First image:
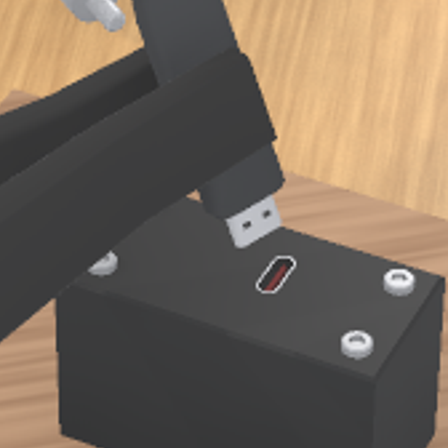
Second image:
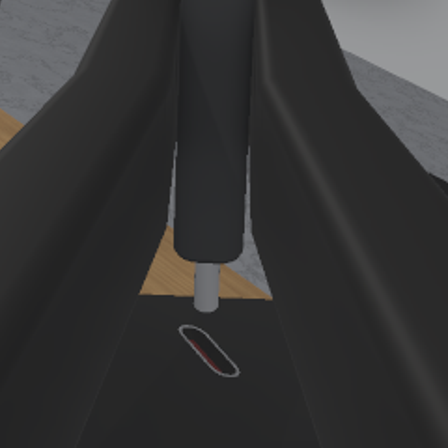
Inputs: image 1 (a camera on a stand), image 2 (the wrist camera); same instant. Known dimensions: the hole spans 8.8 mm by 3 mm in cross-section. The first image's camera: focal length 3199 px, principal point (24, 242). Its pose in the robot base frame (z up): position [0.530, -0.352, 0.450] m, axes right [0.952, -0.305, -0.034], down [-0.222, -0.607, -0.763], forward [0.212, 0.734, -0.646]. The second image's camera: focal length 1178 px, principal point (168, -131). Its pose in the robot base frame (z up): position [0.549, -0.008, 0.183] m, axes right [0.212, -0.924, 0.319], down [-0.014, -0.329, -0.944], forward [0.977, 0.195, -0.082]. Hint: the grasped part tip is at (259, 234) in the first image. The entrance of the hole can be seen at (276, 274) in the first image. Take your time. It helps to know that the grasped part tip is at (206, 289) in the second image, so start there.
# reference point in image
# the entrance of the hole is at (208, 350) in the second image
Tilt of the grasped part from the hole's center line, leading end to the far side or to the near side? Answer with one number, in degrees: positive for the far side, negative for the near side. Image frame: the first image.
-9
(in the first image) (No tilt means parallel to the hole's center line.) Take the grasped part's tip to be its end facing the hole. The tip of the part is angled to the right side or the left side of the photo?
It is angled to the right side.
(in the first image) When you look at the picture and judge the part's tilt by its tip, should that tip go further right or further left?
The tip should go further left.
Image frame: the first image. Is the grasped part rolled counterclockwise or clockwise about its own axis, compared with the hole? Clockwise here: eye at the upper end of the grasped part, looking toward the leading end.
clockwise
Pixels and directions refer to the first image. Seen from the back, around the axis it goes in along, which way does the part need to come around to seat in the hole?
Counterclockwise
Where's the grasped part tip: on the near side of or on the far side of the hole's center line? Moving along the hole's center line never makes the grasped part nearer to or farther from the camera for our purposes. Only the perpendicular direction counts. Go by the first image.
far side
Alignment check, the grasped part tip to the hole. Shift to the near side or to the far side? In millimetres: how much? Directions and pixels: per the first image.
1.3 mm to the near side
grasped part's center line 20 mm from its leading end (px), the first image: (220, 126)
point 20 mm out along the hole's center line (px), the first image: (278, 174)
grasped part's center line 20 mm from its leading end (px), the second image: (213, 113)
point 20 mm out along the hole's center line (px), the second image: (270, 175)
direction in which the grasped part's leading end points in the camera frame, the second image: [-0.03, 0.97, 0.25]
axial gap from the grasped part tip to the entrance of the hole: 6.9 mm
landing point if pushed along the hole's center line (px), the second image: (185, 350)
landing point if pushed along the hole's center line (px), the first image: (258, 268)
